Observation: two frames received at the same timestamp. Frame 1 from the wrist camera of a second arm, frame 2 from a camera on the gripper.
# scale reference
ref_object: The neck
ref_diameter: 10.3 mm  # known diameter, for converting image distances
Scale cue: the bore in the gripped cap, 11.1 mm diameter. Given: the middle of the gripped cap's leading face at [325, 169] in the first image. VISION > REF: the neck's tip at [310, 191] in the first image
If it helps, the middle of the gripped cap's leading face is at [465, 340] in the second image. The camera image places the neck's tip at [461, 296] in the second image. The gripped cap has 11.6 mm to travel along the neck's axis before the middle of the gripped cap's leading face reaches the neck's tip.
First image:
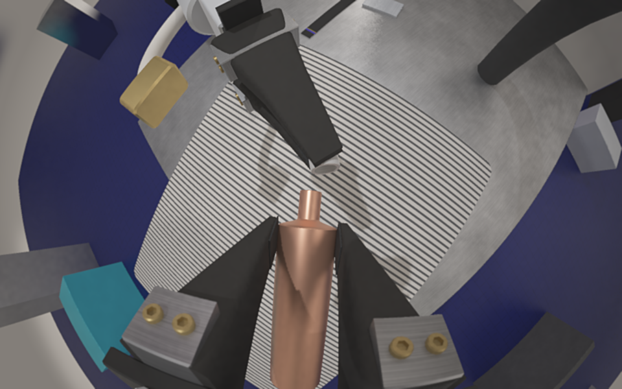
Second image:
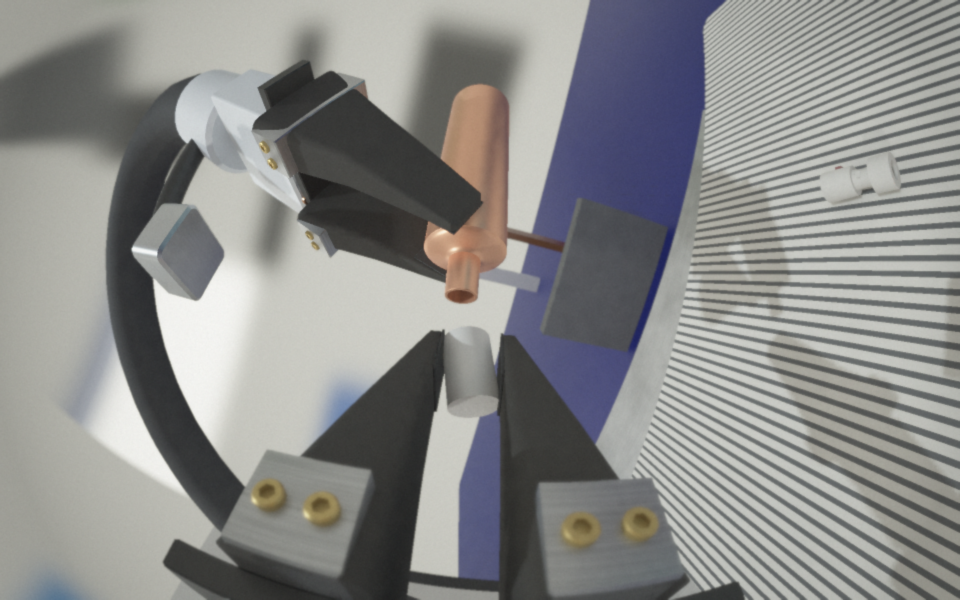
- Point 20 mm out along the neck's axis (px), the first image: [314, 150]
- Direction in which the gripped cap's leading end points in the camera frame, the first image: [0.16, 0.95, -0.26]
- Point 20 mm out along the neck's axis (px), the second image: [455, 359]
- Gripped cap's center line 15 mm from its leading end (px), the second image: [471, 383]
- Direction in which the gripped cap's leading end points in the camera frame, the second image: [-0.13, -0.74, 0.66]
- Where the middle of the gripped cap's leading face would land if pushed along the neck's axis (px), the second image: [468, 306]
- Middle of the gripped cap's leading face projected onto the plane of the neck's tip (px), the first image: [323, 193]
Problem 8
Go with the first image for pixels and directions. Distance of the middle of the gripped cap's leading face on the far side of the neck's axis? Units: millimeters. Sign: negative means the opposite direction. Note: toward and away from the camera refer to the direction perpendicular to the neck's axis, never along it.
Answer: 2
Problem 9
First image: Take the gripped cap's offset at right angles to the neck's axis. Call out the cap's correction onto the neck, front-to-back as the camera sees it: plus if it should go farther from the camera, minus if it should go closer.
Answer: -2 mm
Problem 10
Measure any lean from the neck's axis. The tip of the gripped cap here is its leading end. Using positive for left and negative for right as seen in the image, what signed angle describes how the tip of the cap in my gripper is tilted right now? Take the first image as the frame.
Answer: -14°
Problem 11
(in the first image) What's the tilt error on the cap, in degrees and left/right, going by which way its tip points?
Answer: 14° right
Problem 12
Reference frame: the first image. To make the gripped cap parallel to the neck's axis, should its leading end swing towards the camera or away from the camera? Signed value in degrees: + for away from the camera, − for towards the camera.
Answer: 10
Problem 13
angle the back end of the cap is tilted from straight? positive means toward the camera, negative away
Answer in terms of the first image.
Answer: -10°
